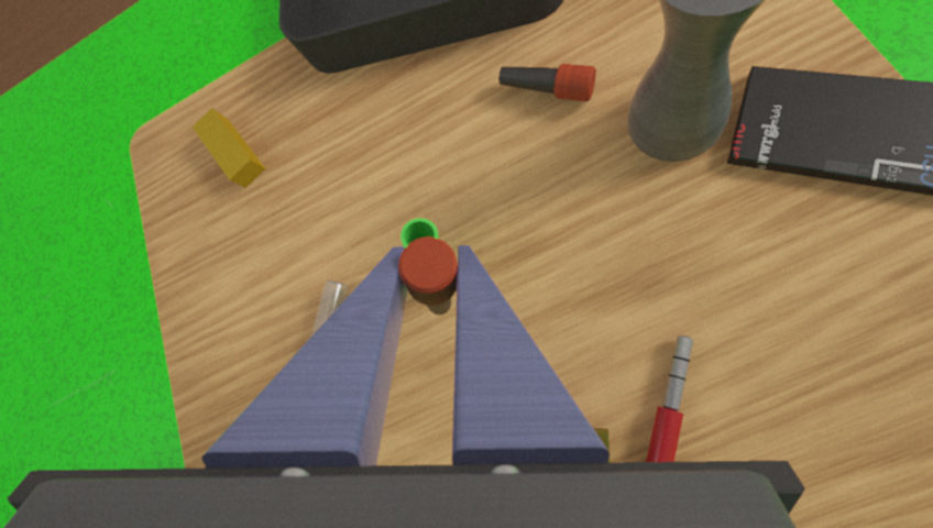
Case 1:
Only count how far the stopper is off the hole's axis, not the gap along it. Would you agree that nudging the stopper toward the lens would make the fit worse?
Yes
